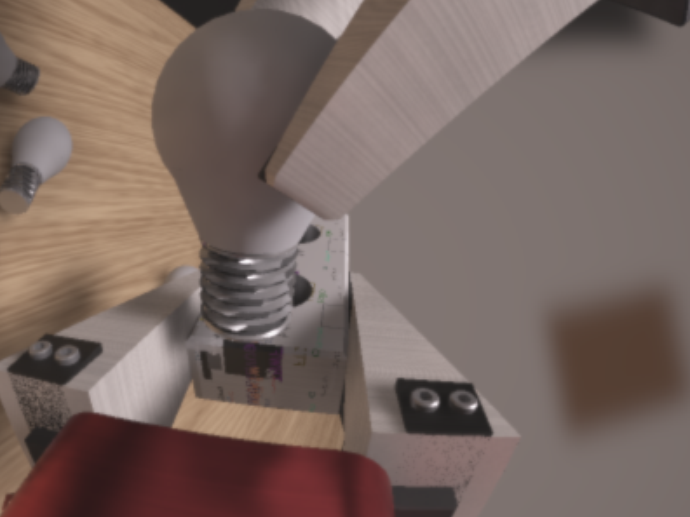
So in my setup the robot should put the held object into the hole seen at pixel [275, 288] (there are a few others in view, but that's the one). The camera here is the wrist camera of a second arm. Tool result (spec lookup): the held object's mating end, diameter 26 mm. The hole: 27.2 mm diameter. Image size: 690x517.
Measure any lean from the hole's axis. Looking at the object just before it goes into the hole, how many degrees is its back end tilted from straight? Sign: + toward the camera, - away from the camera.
-1.8°
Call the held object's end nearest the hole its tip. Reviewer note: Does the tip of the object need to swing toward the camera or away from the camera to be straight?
The tip needs to swing 1.8° away from the camera.
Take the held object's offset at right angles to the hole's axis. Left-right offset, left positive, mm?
9.6 mm
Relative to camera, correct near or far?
Far
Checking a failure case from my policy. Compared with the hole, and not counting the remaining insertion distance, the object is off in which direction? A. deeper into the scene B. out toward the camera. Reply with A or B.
B
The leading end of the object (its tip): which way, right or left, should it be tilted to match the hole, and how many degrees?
Right, 3.2°
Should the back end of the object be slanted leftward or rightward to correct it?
It should be slanted leftward.
